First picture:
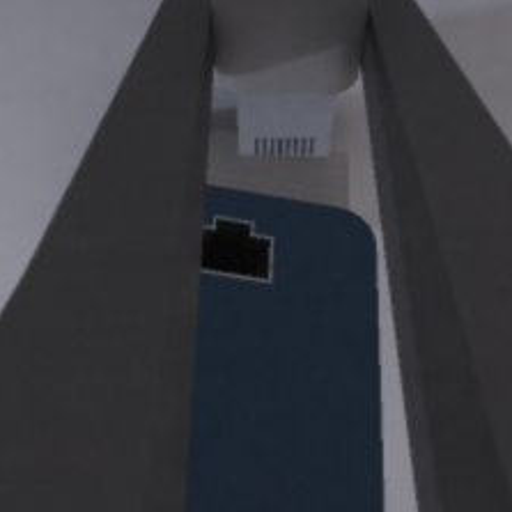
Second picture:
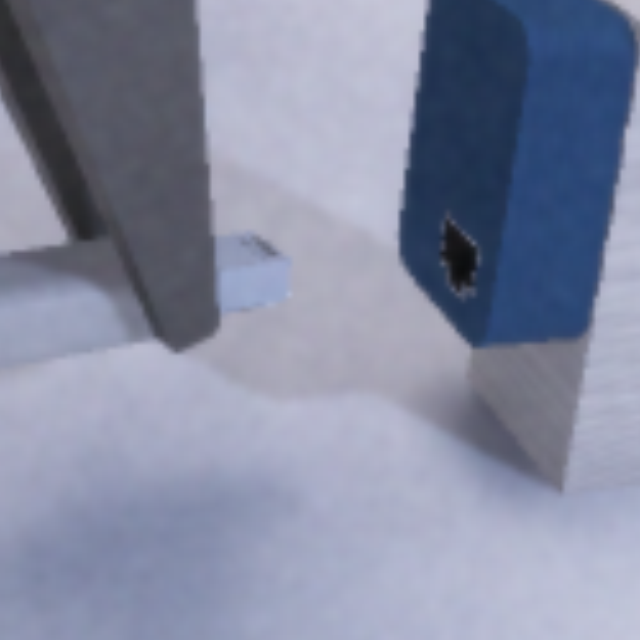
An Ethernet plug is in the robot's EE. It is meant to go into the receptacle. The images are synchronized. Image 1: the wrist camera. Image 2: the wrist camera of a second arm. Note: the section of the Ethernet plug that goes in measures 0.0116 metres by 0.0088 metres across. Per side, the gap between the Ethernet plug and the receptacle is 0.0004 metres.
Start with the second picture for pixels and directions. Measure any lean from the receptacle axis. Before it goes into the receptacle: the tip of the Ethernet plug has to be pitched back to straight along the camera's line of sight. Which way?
Toward the lens
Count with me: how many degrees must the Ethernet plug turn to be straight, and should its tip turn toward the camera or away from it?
11 degrees, toward the camera.
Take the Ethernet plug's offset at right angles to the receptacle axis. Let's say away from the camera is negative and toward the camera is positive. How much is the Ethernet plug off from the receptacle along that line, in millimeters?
-1 mm
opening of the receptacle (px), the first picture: (231, 253)
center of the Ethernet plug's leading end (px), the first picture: (283, 136)
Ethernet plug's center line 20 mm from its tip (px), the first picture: (287, 30)
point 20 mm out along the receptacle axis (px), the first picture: (259, 182)
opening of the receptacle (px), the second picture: (459, 254)
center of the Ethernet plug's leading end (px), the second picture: (270, 264)
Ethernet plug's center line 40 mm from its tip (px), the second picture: (19, 307)
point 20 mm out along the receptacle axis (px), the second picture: (339, 261)
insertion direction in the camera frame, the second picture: [0.92, -0.04, 0.38]
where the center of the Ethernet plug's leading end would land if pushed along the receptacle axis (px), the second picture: (457, 252)
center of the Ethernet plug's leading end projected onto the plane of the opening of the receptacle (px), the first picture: (235, 253)
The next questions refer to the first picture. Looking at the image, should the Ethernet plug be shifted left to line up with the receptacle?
Yes
